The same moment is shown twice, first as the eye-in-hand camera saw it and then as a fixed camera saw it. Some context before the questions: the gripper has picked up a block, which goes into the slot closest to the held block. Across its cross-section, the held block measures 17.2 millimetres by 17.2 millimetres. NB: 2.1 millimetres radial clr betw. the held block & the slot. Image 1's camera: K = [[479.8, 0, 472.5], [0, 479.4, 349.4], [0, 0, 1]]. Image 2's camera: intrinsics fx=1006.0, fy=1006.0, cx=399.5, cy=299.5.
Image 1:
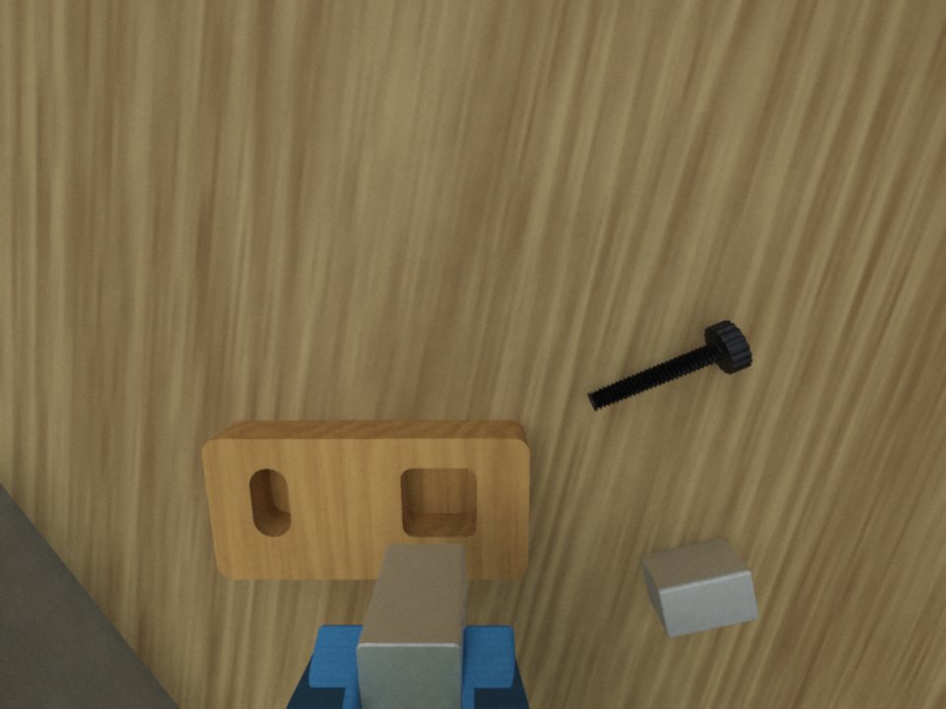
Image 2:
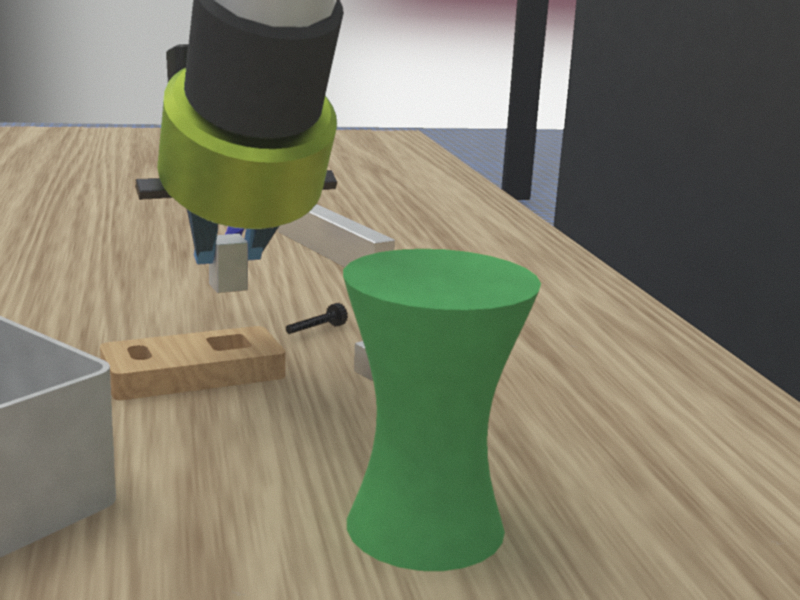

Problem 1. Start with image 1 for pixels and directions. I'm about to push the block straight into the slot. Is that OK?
Yes. It's lined up and straight, so push it straight in.
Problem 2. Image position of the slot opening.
[439, 503]
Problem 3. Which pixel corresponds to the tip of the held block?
[427, 577]
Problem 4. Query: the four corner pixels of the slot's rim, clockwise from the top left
[399, 468], [476, 468], [477, 537], [402, 537]
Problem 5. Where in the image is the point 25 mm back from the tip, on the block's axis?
[411, 678]
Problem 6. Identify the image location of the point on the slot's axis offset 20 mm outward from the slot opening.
[432, 546]
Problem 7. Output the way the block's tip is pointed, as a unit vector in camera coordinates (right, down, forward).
[0.01, -0.22, 0.98]
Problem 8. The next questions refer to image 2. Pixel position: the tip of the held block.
[228, 287]
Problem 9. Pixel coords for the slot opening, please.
[228, 342]
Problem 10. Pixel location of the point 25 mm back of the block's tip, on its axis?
[228, 242]
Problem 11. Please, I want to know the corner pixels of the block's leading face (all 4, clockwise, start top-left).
[208, 283], [239, 280], [248, 290], [216, 293]
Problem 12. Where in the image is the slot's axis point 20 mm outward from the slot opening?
[228, 307]
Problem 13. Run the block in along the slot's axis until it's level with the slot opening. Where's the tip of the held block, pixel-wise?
[228, 342]
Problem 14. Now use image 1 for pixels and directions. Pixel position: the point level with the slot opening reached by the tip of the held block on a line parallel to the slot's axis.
[439, 502]
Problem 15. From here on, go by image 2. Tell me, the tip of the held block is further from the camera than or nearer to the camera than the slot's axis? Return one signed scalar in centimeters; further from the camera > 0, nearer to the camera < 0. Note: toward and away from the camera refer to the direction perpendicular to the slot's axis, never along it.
0.02
